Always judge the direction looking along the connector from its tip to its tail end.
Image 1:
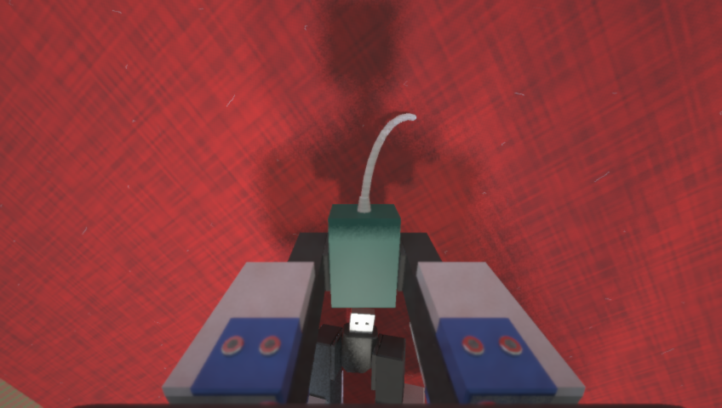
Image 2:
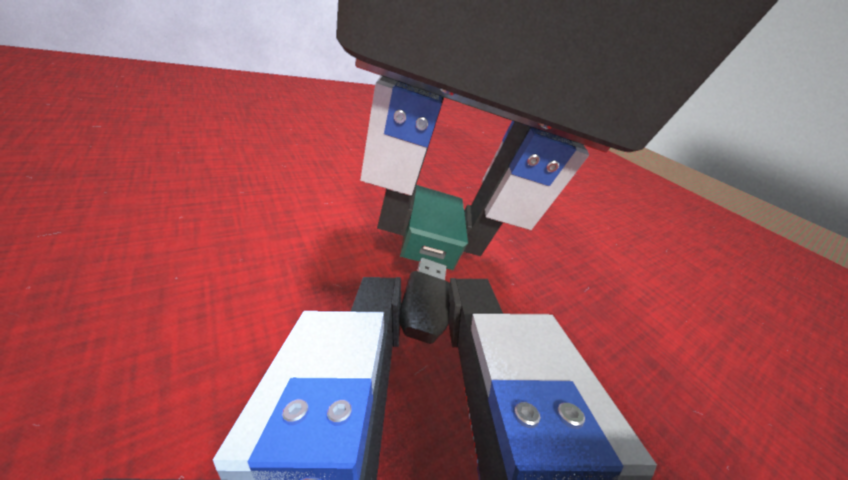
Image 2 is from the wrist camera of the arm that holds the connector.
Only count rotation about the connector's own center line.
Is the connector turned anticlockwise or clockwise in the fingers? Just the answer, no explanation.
anticlockwise

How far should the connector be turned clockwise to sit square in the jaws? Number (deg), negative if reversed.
17
